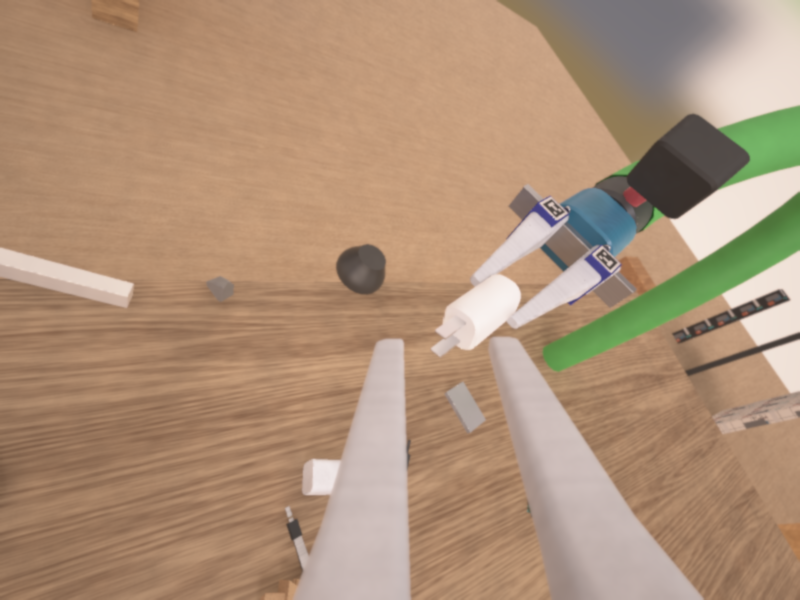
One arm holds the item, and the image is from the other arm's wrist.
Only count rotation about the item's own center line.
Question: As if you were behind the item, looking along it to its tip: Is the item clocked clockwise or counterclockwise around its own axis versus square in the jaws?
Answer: clockwise
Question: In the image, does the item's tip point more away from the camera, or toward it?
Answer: toward
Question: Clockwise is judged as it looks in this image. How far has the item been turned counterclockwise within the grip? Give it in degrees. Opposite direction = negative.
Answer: 20.0
